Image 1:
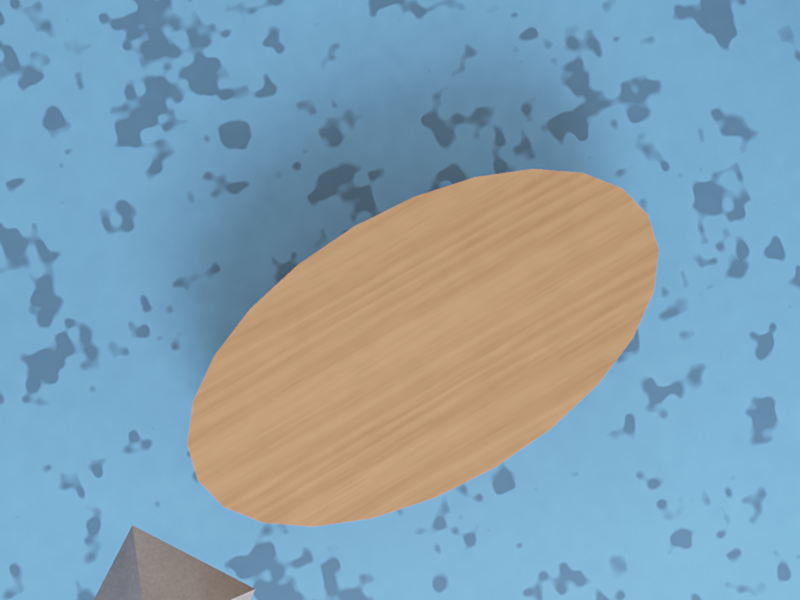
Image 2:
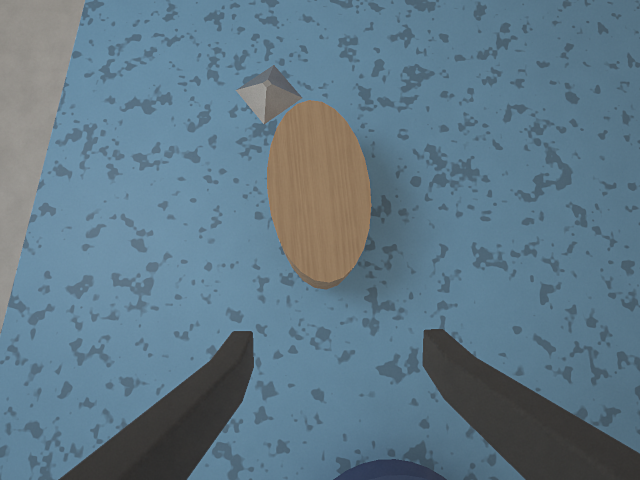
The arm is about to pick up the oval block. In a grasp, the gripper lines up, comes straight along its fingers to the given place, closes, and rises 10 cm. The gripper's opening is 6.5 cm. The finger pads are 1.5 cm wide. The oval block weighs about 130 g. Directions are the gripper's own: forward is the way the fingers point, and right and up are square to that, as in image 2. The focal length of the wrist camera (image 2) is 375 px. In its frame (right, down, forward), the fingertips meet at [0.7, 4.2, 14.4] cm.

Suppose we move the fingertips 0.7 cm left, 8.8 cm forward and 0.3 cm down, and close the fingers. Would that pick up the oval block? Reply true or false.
false
